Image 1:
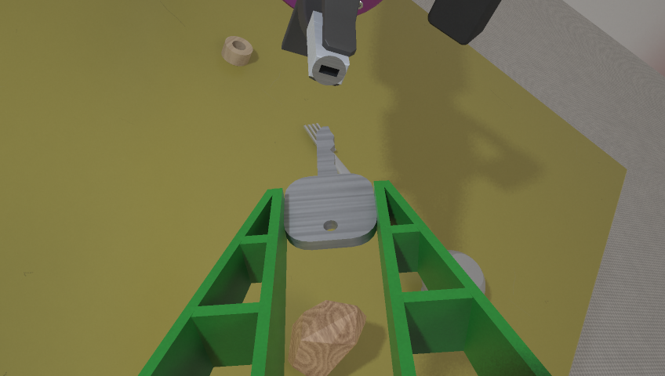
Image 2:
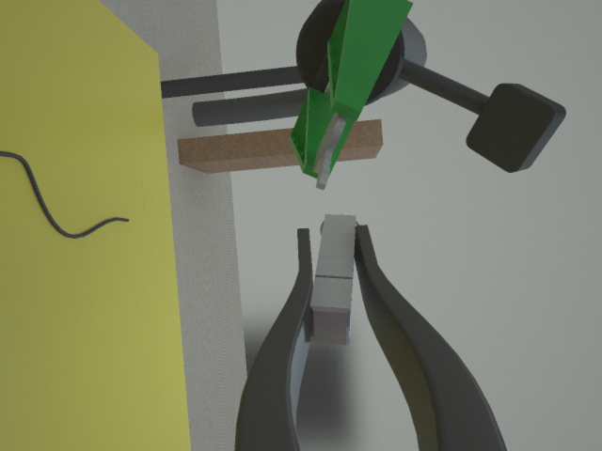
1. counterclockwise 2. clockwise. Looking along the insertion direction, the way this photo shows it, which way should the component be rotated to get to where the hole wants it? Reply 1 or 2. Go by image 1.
2

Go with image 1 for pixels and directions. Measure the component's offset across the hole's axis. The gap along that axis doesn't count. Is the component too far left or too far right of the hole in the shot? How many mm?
Left, 3 mm

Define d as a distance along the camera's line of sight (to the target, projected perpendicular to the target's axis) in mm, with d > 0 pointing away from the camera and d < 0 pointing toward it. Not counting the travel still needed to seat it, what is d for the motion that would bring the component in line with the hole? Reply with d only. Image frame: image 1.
-8

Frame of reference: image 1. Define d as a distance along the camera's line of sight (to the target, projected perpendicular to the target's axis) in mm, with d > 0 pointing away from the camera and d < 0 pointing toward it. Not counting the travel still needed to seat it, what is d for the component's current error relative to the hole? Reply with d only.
8
